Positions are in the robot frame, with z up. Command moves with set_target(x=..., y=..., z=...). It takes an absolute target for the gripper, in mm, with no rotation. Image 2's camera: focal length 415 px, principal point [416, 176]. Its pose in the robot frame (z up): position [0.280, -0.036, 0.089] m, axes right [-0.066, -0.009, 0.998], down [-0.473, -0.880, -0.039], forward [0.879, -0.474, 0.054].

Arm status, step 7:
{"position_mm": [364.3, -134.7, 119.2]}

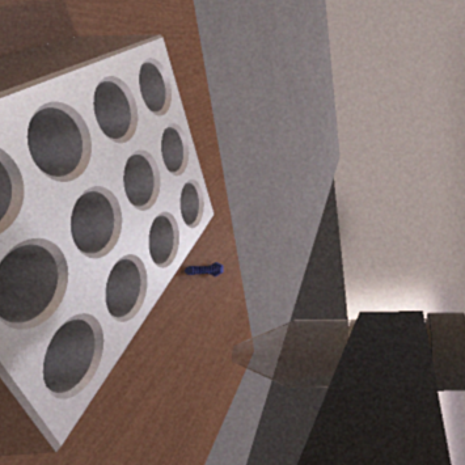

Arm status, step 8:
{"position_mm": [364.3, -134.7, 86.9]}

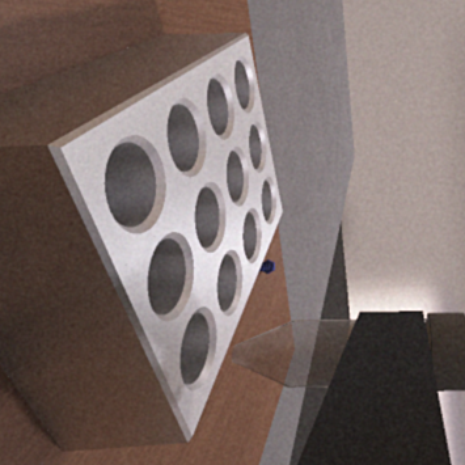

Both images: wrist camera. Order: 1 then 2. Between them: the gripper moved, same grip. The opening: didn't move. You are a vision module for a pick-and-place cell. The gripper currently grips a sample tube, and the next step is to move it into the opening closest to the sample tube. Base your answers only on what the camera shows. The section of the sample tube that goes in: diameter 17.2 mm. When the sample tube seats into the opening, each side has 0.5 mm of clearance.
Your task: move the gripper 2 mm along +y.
set_target(x=364.3, y=-132.7, z=86.9)
